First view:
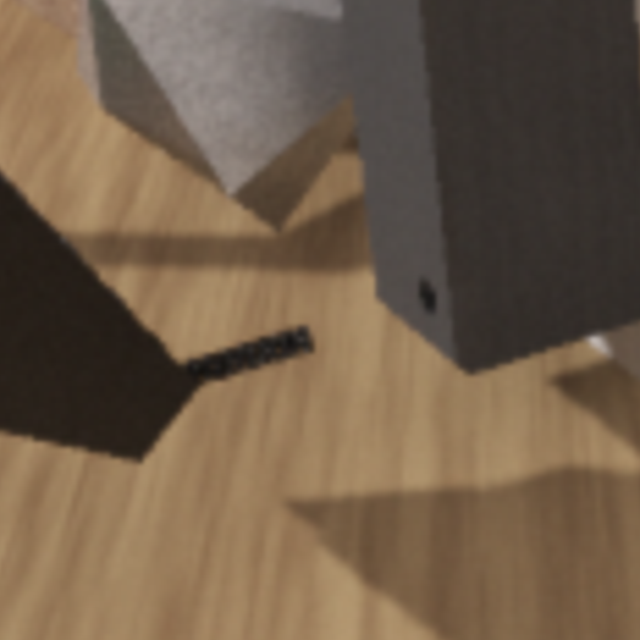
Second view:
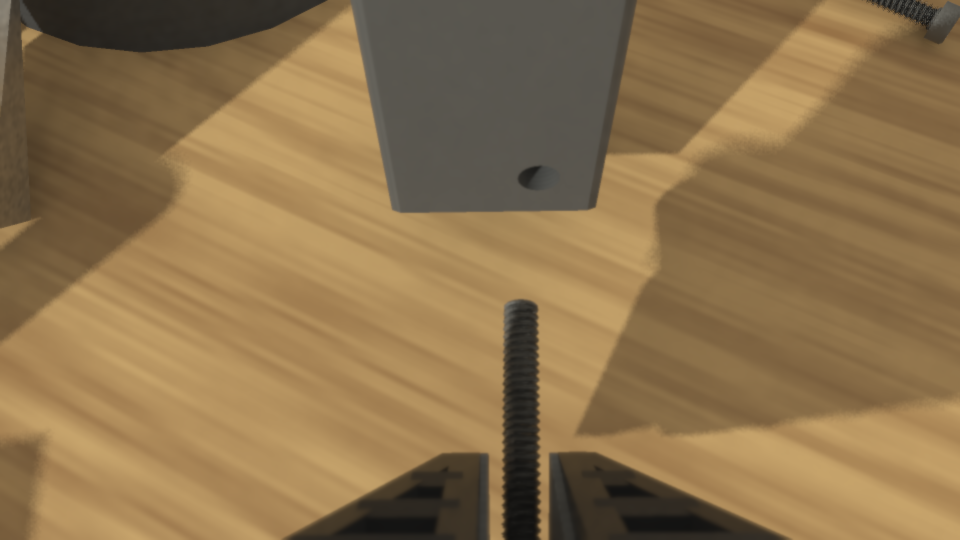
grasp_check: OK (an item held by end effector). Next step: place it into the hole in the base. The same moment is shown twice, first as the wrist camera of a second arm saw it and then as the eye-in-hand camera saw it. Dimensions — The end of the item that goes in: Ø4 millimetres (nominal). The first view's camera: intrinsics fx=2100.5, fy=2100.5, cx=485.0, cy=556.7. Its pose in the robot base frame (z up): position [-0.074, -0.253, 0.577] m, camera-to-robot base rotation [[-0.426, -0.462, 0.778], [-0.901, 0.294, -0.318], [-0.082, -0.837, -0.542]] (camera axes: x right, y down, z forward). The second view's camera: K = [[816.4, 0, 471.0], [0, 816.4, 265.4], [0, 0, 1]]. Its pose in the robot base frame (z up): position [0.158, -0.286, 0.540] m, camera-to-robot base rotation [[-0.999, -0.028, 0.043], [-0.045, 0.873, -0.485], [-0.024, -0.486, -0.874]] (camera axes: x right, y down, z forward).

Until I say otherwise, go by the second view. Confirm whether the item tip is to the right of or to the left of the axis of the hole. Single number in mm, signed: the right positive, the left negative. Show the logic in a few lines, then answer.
Tip at [520, 306], hole at [538, 178]
Gap along the axis ≈ 15.9 mm
Pushed straight in, it lands at [516, 188]
Its miss has a component of 22.4 px to the left
Scale that way ≈ 8.33 px/mm
Offset = 22.4 / 8.33 = 2.7 mm
So: -2.7
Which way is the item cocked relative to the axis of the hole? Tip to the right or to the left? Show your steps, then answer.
Tip at [520, 306]
20 mm back along its center line: [521, 486]
If it were straight, that would be at [526, 485]
The difference has a component of 5.6 px to the left
At about 10.0 px/mm, that's 5.6 / 10.0 = 0.6 mm
Its back end leans asin(0.6 / 20) = 2° that way, so its tip points to the right
So: right
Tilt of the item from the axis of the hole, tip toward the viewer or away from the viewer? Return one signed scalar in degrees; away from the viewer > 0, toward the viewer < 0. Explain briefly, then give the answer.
Tip at [520, 306]
20 mm back along its center line: [521, 486]
If it were straight, that would be at [526, 485]
The difference has a component of 0.4 px away from the viewer
At about 2.51 px/mm, that's 0.4 / 2.51 = 0.2 mm
Its back end leans asin(0.2 / 20) = 1° that way, so its tip points toward the viewer
So: -1
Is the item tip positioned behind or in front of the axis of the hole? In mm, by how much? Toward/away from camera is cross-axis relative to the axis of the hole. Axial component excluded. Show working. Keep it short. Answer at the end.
The second view: tip at [520, 306], hole at [538, 178]
The first view: tip at [308, 338], hole at [427, 297]
Let g be the gap along the axis, d the offset away from the second view's camera, and s the offset to the right in the second view
s ≈ -2.7 mm
In the second view it looks 14.1 mm out along the axis: 0.82 g + 0.57 d + 0.01 s = 14.1
In the first view it looks 0.6 mm across the axis (down is positive): 0.91 d + 0.41 s = 0.6
Solving: g = 15.9 mm, d = 1.9 mm
So: behind, 1.9 mm
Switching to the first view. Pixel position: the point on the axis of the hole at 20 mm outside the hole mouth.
[285, 340]
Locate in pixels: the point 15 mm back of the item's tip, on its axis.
[198, 371]
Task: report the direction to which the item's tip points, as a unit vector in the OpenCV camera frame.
[0.89, -0.31, 0.33]
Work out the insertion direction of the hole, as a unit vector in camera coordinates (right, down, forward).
[0.88, -0.32, 0.35]
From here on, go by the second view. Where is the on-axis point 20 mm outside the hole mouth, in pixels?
[546, 331]
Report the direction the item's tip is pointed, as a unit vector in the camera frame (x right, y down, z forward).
[0.03, -0.88, 0.48]
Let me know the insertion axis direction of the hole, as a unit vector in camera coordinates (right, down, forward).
[0.00, -0.87, 0.49]
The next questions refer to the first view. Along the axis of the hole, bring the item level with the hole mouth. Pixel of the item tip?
[420, 304]
